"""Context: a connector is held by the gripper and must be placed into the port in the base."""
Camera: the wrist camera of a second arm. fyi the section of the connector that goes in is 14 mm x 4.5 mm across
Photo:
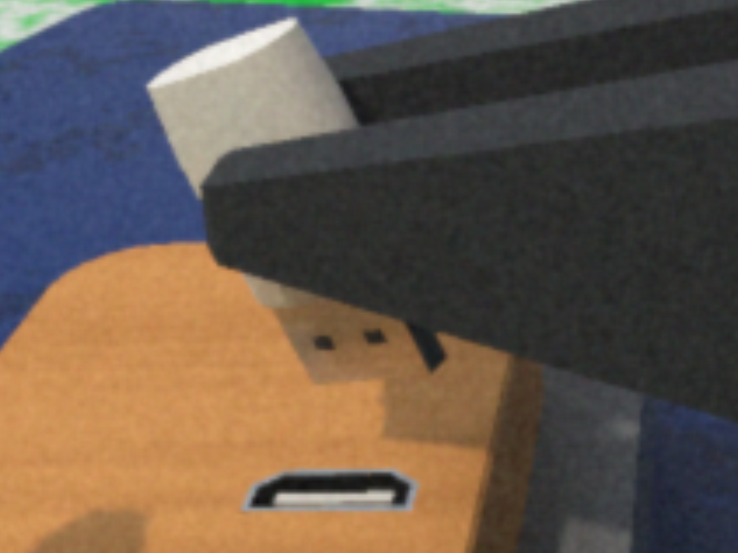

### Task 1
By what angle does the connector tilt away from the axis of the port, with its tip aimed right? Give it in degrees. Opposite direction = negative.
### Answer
17

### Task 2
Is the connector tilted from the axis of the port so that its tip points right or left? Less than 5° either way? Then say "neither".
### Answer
right

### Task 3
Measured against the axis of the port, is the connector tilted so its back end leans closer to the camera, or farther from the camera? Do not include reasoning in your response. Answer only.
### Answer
farther

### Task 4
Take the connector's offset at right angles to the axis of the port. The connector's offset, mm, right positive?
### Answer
6.6 mm

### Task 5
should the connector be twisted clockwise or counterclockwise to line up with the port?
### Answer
counterclockwise

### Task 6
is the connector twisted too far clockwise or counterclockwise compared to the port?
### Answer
clockwise

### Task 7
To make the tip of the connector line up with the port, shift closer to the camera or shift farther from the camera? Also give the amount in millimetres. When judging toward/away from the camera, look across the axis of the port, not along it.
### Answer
2.2 mm farther

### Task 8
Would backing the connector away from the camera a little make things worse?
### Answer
No

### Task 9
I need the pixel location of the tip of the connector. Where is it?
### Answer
(385, 367)

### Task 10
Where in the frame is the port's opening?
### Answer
(332, 490)

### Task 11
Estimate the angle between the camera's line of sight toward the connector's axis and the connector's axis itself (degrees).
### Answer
68

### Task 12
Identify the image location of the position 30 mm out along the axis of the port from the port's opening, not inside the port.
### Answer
(272, 188)

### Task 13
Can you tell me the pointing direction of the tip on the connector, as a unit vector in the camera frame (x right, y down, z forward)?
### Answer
[0.43, 0.79, 0.43]

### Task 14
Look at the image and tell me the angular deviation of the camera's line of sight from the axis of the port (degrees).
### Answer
56

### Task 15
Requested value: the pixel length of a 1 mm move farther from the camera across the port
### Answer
6.1

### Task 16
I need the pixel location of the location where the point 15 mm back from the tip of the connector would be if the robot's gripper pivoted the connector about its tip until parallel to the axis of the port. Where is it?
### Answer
(359, 206)

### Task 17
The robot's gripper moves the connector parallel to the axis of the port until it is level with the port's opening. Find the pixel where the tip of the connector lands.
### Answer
(405, 490)
